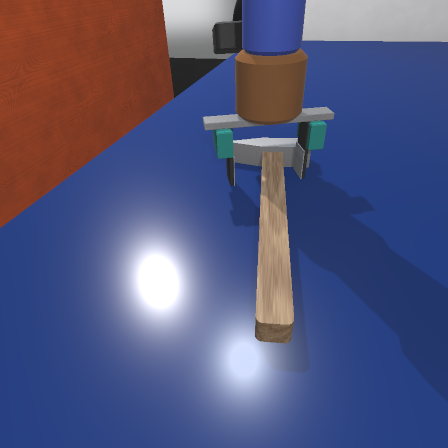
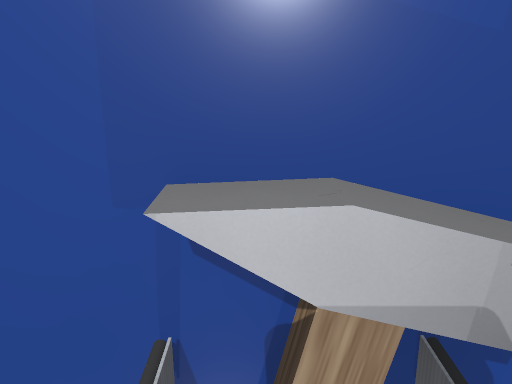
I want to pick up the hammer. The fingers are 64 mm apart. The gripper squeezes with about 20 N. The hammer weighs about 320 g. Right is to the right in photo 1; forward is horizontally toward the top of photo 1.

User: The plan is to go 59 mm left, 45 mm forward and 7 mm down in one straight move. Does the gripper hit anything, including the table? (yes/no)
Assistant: yes
